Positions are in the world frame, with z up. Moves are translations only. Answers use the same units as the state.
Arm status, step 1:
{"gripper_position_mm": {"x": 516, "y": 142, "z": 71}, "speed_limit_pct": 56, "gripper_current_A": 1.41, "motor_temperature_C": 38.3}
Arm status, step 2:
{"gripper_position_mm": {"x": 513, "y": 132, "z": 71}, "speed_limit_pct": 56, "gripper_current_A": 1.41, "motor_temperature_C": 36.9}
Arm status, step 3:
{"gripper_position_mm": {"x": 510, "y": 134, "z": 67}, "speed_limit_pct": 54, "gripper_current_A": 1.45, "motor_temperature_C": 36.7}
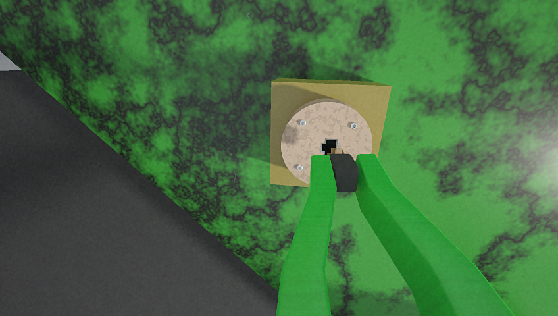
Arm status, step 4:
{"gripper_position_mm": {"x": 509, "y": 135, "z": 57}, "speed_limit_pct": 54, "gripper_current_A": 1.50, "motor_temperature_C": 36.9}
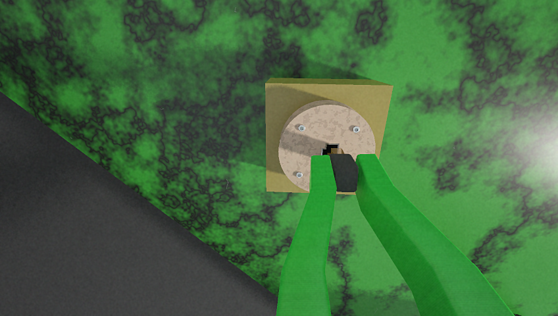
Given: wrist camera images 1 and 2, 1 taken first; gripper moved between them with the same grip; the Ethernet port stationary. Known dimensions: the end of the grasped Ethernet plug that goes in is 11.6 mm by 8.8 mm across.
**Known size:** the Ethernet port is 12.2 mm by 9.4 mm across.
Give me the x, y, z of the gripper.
{"x": 509, "y": 135, "z": 57}
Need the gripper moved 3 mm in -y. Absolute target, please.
{"x": 509, "y": 132, "z": 57}
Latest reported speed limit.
54%
